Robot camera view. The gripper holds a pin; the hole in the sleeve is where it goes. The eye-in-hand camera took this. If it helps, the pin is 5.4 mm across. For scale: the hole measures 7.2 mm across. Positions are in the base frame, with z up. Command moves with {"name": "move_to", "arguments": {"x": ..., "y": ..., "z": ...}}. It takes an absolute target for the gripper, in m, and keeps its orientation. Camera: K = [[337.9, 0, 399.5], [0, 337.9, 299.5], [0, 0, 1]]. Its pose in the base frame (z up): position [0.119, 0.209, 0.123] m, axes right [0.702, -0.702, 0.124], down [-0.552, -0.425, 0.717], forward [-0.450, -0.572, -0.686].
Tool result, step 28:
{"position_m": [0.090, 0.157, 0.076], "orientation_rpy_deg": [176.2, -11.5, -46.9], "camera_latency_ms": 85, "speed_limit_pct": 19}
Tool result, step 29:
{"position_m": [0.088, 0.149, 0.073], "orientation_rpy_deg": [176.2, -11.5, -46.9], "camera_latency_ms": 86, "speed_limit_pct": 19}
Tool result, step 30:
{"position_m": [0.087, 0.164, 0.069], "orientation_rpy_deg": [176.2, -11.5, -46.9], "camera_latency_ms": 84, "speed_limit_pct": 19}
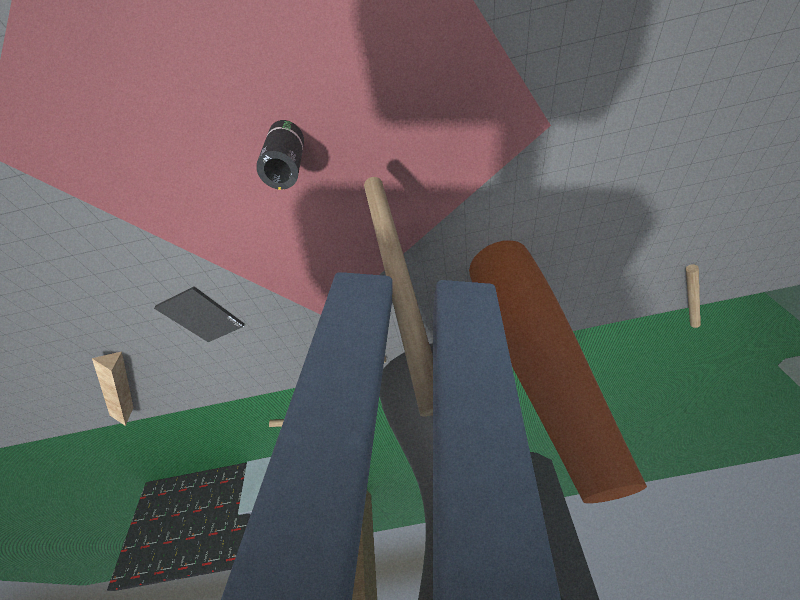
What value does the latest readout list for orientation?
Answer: [176.2, -11.5, -46.9]
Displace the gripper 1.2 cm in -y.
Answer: {"name": "move_to", "arguments": {"x": 0.087, "y": 0.152, "z": 0.069}}
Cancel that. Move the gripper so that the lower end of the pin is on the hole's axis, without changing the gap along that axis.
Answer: {"name": "move_to", "arguments": {"x": 0.071, "y": 0.186, "z": 0.069}}
